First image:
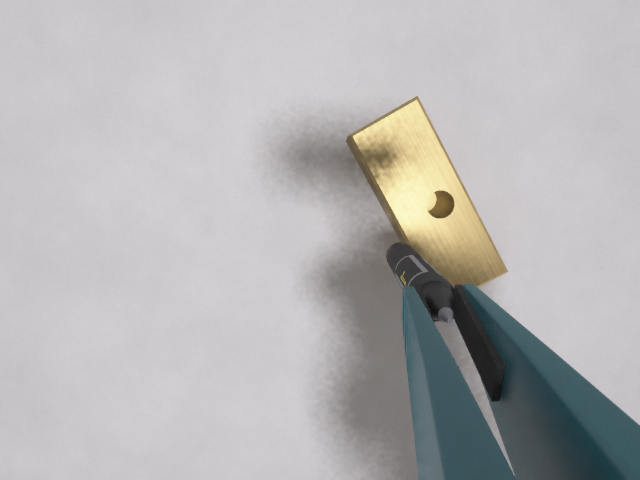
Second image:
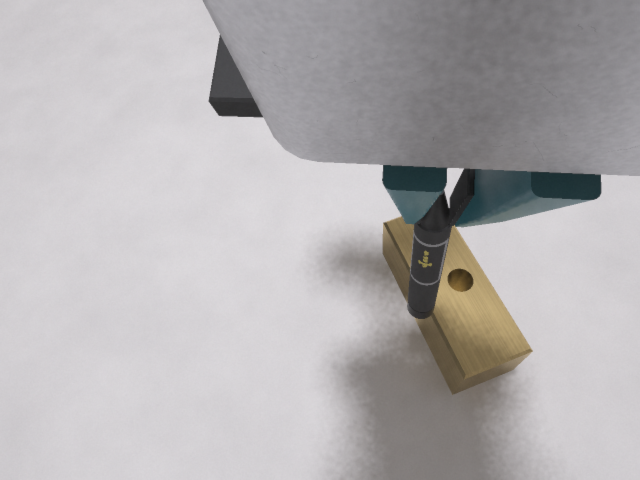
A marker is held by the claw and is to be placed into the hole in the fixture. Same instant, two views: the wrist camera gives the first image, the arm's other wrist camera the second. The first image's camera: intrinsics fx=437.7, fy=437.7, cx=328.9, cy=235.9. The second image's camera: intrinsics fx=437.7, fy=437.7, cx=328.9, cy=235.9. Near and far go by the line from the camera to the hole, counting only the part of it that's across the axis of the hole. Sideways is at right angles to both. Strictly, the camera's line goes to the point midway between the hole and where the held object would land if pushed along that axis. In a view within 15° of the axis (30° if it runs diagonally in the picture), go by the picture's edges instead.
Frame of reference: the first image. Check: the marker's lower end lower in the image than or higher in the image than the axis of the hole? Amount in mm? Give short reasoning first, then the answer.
Leading end at (399, 255), hole at (440, 204)
Gap along the axis ≈ 11.4 mm
Pushed straight in, it lands at (396, 251)
Its miss has a component of 46.7 px toward the bottom of the picture
Scale that way ≈ 2.05 px/mm
Offset = 46.7 / 2.05 = 22.8 mm
=> Lower, 22.8 mm
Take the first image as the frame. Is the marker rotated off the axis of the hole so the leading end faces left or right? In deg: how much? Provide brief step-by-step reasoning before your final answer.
Leading end at (399, 255)
50 mm back along its center line: (417, 278)
If it were straight, that would be at (421, 282)
The difference has a component of 4.0 px left
At about 2.87 px/mm, that's 4.0 / 2.87 = 1.4 mm
Its rear end leans asin(1.4 / 50) = 2° that way, so its leading end points right
=> Right, 2°
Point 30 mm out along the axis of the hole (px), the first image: (458, 210)
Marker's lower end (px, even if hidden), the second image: (420, 307)
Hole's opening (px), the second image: (460, 280)
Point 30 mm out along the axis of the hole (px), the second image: (470, 253)
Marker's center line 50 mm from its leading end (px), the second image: (428, 257)
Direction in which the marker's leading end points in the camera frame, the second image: [0.11, 0.54, 0.84]
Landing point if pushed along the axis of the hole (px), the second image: (418, 315)
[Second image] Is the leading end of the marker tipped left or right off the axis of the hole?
Right
